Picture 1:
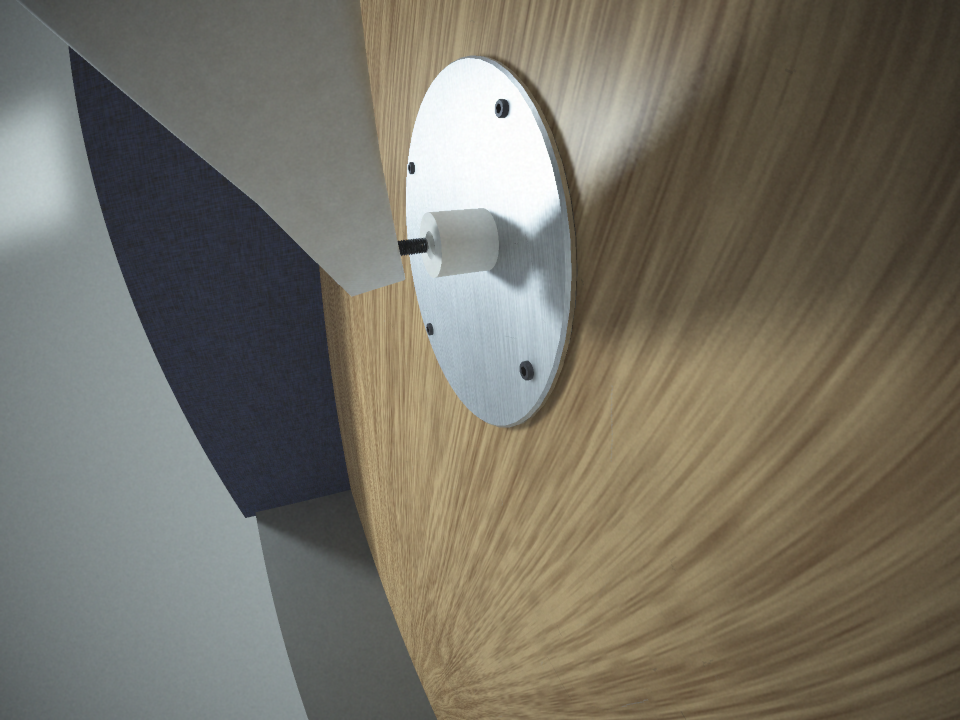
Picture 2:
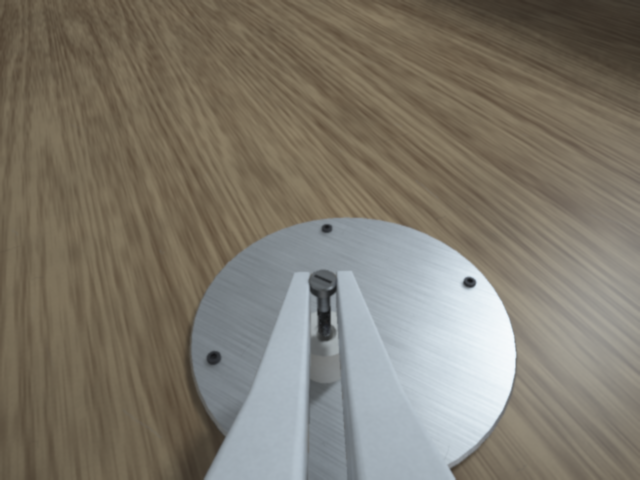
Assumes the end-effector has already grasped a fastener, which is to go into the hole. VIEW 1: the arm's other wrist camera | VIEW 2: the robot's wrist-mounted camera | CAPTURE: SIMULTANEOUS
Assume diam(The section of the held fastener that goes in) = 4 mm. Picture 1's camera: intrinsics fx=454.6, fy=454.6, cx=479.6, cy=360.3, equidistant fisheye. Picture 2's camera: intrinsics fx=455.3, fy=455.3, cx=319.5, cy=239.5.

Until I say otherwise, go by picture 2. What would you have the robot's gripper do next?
It's lined up and straight, so slide it straight in.
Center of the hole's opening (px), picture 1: [430, 245]
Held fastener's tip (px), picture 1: [425, 245]
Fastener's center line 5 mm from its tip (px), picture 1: [406, 247]
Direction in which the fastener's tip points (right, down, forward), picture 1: [0.90, -0.20, 0.38]
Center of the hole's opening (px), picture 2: [324, 332]
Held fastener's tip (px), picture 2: [324, 331]
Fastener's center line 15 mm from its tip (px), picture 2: [323, 298]
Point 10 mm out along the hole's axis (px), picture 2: [324, 311]
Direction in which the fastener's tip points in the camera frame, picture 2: [0.03, 0.73, 0.68]
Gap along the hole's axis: 1.2 mm
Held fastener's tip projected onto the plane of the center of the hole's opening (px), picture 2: [324, 333]
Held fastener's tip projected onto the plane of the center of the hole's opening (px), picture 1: [430, 244]

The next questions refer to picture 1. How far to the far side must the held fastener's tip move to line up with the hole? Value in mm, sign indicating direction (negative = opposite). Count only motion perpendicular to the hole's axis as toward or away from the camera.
0.3
